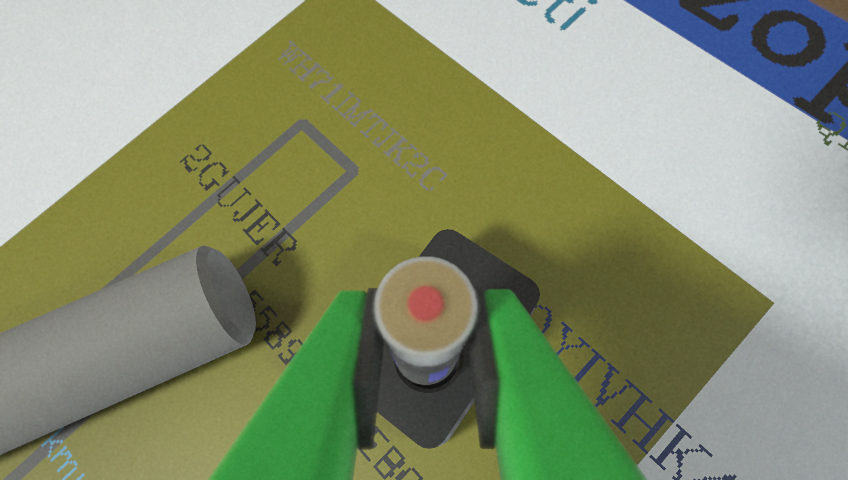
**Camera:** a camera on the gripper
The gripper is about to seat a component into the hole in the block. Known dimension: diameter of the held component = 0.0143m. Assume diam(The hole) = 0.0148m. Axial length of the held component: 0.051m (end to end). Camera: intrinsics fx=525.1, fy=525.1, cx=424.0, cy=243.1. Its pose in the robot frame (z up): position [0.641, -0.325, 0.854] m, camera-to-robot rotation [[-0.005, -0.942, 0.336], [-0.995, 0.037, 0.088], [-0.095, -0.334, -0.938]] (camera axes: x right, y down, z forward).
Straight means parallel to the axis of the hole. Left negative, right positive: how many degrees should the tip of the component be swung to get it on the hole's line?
5°
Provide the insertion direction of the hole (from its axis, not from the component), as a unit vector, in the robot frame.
[0.00, 0.00, -1.00]
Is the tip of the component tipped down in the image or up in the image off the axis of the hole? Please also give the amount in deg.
0°
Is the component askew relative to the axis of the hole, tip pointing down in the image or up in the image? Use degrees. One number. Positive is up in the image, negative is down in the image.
0
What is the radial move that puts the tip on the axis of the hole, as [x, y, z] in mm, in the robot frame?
[0.0, 0.0, 0.0]
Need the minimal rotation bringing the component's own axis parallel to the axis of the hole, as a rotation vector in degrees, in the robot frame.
[-5, 0, 0]
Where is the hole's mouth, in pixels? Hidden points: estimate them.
[428, 356]
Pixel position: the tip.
[425, 352]
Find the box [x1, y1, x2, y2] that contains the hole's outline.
[398, 326, 459, 388]
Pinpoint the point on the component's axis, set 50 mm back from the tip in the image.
[425, 304]
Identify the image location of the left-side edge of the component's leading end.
[394, 352]
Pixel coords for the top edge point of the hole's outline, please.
[428, 326]
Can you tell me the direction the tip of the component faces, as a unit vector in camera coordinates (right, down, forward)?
[0.00, 0.33, 0.94]
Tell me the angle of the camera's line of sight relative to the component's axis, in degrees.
7°
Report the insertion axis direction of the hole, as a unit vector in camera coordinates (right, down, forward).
[0.10, 0.33, 0.94]
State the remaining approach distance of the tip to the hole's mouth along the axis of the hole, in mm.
Can't tell exactly when looking along the axis: about 0 to 11 mm. A side view would settle it.
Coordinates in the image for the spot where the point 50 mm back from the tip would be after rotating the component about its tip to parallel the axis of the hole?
[392, 302]
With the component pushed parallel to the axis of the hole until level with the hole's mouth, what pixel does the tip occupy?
[428, 356]
